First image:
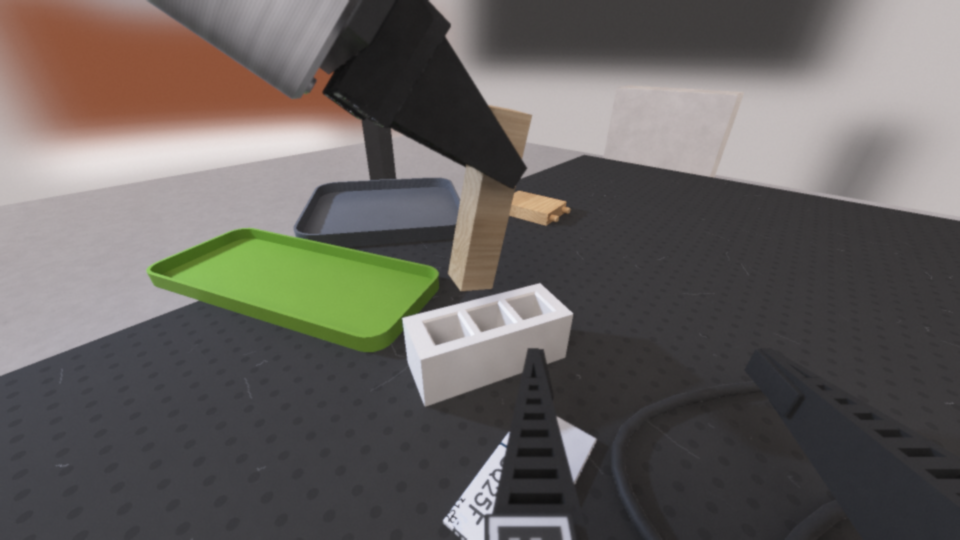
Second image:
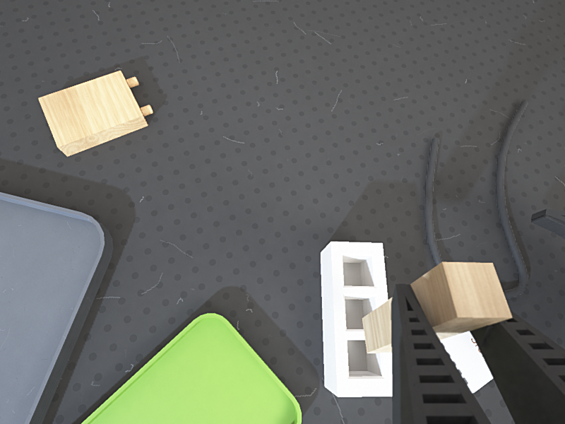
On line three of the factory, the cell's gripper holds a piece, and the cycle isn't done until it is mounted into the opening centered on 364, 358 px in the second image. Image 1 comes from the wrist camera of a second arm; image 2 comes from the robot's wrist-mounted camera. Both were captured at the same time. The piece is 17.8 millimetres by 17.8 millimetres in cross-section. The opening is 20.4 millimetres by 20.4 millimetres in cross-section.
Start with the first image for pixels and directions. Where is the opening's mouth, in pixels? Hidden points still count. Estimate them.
(447, 327)
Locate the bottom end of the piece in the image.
(469, 281)
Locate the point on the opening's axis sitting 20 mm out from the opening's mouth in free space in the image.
(446, 297)
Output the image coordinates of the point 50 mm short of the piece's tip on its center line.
(488, 188)
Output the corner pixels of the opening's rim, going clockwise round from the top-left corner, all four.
(424, 321), (457, 312), (471, 333), (435, 344)
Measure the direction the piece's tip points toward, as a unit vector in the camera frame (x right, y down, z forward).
[-0.18, 0.88, 0.44]
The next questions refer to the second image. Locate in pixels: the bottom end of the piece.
(380, 335)
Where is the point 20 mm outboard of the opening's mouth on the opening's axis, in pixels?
(376, 361)
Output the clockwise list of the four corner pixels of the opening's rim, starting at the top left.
(347, 339), (379, 340), (382, 376), (349, 376)
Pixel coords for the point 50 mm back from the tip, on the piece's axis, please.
(424, 313)
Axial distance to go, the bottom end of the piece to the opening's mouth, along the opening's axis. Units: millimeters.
27 mm
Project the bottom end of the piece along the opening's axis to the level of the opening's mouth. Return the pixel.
(363, 334)
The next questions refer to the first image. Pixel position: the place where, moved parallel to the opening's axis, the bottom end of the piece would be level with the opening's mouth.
(469, 321)
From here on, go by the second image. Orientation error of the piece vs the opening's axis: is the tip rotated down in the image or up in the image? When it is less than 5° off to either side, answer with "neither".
Down
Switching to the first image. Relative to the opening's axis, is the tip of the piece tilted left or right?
Left
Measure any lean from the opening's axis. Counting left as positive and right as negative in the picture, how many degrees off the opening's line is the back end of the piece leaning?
-10.0°
